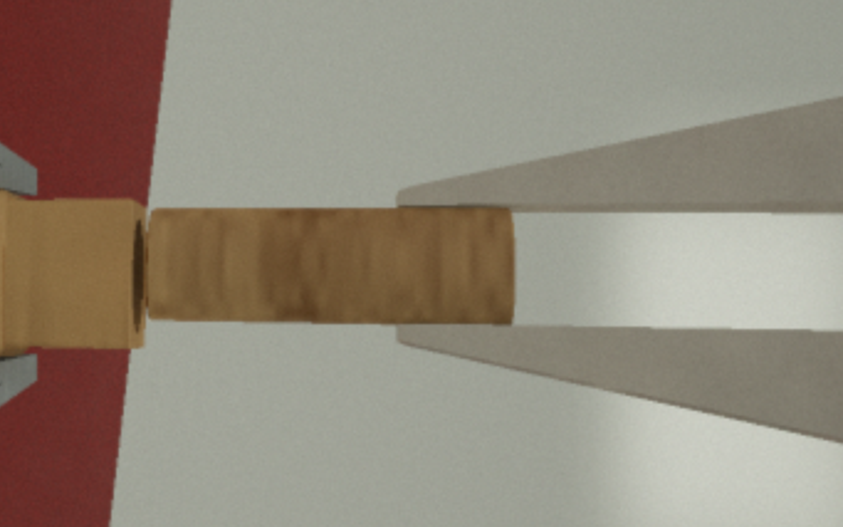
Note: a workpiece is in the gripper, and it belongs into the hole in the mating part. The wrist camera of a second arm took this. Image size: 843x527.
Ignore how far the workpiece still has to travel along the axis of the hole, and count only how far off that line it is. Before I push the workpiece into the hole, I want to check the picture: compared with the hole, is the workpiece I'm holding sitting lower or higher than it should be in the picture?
higher
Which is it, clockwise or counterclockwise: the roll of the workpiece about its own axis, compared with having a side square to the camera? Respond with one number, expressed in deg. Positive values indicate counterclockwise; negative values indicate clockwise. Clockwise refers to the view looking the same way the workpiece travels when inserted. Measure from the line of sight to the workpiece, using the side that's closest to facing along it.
-9
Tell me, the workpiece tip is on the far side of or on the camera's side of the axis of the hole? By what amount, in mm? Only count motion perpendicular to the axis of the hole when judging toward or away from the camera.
0 mm
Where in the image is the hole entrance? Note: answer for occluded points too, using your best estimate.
(138, 275)
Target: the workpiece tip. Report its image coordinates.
(150, 264)
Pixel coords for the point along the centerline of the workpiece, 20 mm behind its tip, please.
(296, 265)
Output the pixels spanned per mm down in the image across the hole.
7.2
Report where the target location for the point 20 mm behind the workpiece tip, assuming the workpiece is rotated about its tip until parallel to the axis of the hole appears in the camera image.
(296, 265)
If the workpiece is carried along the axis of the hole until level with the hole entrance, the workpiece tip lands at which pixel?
(138, 264)
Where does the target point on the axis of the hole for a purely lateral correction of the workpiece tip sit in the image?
(150, 276)
